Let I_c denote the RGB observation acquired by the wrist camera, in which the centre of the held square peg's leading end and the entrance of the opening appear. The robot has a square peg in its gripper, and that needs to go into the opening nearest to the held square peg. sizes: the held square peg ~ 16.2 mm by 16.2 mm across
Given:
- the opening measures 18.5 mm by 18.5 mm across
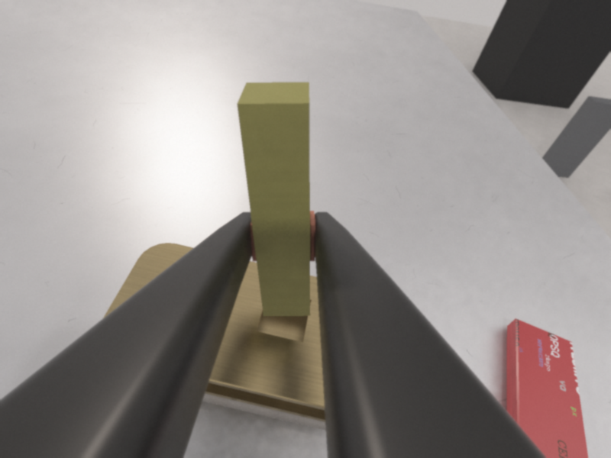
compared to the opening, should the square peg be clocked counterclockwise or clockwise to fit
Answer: clockwise
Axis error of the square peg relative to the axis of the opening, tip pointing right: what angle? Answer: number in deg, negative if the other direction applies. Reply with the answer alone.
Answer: 11
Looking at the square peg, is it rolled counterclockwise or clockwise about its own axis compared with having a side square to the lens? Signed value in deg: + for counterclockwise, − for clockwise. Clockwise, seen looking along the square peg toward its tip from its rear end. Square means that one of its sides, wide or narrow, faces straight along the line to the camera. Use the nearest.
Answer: -5
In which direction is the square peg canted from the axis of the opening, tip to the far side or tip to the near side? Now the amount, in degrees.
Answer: Near side, 12°
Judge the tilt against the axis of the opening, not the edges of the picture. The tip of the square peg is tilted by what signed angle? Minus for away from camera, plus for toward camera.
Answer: +12°
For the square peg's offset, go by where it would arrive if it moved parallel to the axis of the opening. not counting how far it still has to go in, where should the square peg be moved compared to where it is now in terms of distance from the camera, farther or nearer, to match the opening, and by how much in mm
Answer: farther, 0.8 mm
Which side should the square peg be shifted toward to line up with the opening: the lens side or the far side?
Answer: the far side
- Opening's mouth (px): [284, 314]
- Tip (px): [287, 298]
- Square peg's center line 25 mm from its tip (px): [284, 245]
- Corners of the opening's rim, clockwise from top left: [267, 289], [311, 299], [303, 342], [256, 331]
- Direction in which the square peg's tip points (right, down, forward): [0.01, 0.79, 0.61]
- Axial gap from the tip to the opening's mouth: 15.3 mm
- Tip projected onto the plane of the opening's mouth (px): [283, 316]
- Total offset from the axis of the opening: 0.8 mm
